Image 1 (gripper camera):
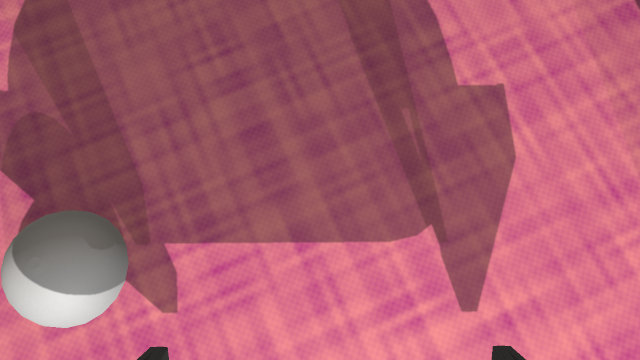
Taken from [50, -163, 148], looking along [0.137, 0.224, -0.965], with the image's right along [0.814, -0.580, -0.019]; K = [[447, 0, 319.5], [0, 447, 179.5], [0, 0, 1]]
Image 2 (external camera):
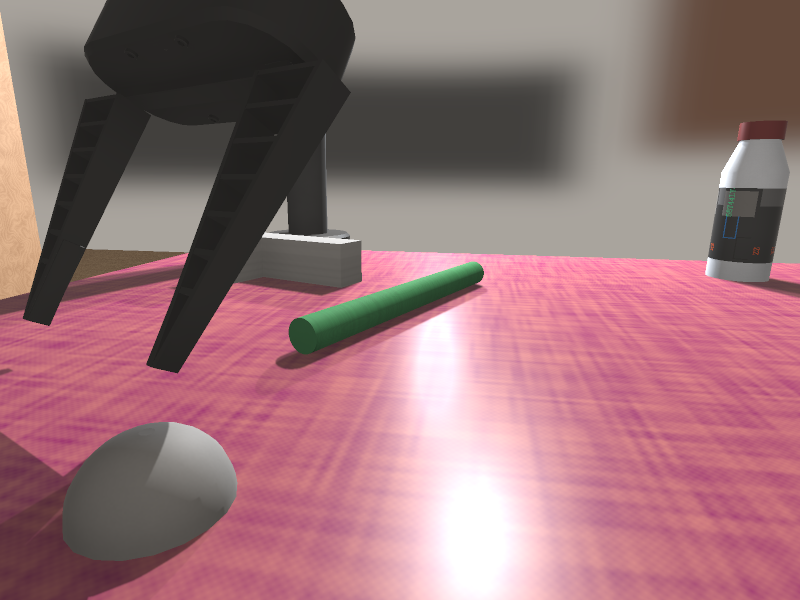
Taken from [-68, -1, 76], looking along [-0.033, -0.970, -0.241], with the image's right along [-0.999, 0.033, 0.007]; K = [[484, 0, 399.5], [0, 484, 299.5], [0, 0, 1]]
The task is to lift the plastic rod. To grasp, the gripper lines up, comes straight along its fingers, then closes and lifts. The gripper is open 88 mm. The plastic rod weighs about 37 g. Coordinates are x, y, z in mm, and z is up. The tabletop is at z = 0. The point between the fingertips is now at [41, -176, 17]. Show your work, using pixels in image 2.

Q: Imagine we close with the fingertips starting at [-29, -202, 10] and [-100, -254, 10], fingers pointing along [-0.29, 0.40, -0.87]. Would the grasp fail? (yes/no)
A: Open fingertips: [293, 336] and [442, 306]
Their height above the table: 10 mm
Way in: clear.
The fingers overlap it by 10 mm from their tips.
They meet a corner or a slope.
That's too steep for friction to hold.
Answer: yes
